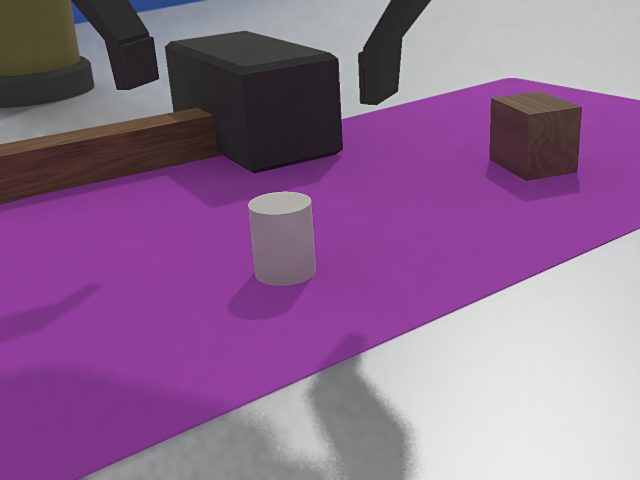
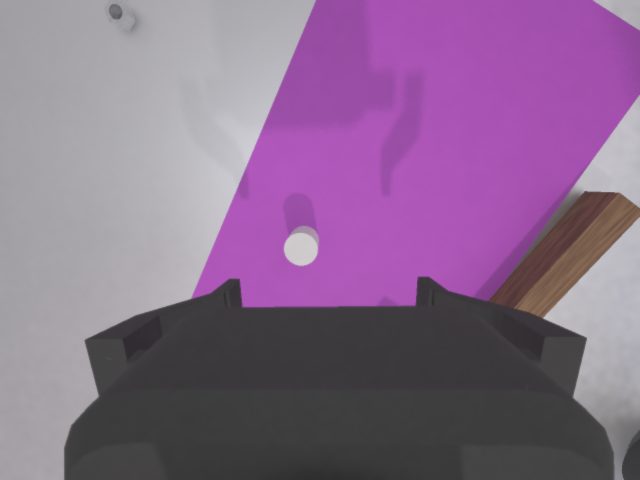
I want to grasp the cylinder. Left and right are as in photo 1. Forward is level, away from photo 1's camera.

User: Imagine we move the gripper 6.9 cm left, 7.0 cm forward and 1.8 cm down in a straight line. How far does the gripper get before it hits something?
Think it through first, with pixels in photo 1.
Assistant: Path of the gripper's tip: [250, 90] to [110, 103]
Height above the table: 6.2 cm to 4.4 cm
Nothing is in the way.
Answer: All the way
